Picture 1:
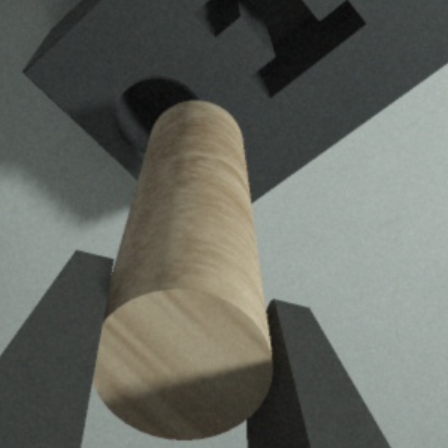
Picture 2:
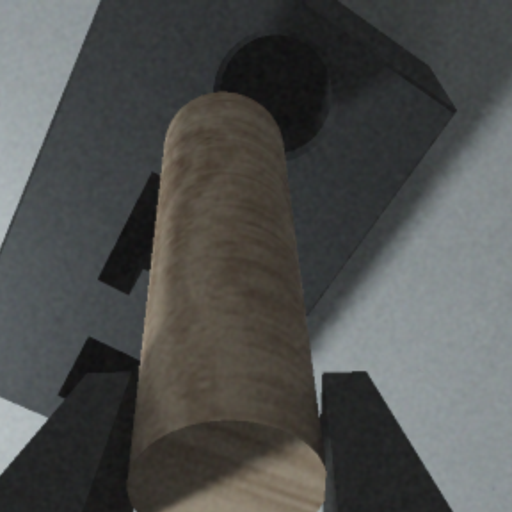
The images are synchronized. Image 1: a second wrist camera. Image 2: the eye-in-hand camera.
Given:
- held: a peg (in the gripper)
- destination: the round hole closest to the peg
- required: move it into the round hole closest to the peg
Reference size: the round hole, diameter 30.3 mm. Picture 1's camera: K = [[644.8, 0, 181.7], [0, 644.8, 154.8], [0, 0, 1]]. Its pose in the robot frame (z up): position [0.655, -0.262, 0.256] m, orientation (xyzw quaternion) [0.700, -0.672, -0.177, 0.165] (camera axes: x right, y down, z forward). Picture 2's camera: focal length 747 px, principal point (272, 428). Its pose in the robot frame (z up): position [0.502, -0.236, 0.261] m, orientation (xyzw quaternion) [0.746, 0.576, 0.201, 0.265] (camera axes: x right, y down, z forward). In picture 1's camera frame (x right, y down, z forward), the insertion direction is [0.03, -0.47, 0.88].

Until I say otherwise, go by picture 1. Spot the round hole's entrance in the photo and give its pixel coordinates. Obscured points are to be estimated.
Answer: (156, 120)

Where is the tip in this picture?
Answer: (196, 145)

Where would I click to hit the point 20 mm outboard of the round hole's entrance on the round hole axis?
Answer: (153, 146)

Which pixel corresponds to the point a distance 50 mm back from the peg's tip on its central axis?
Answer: (191, 212)

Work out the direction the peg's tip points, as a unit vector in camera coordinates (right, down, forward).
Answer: [0.04, -0.35, 0.94]

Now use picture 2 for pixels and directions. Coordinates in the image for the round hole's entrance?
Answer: (275, 98)

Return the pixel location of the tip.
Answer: (224, 152)

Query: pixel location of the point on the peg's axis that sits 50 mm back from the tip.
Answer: (225, 266)

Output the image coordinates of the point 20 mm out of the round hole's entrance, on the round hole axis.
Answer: (275, 121)

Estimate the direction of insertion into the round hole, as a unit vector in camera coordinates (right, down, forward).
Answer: [0.01, -0.63, 0.78]

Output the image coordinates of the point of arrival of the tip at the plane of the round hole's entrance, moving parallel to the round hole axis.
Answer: (229, 122)

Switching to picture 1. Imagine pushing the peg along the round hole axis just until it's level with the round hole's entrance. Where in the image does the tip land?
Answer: (196, 114)

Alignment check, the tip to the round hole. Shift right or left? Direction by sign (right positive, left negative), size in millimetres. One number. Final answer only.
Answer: -13.8

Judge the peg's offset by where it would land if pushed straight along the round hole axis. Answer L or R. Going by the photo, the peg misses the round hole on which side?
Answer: R

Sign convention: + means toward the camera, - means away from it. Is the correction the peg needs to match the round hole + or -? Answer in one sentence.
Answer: The correction is -.

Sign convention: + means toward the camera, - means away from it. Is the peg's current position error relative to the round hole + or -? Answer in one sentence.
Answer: The error is +.

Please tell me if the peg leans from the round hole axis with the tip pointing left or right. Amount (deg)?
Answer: right, 2 degrees

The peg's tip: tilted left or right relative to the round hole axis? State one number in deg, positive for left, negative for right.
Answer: -2

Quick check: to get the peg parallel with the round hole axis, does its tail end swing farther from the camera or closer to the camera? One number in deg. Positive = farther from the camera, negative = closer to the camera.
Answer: 8

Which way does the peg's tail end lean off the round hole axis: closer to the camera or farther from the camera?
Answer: closer

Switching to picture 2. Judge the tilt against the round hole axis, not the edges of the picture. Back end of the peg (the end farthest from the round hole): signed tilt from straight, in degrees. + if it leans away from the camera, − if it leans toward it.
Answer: 7°

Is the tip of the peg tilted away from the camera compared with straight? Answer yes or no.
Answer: no

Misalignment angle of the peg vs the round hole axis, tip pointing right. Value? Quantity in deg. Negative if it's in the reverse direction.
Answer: -4

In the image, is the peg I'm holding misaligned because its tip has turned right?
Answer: No
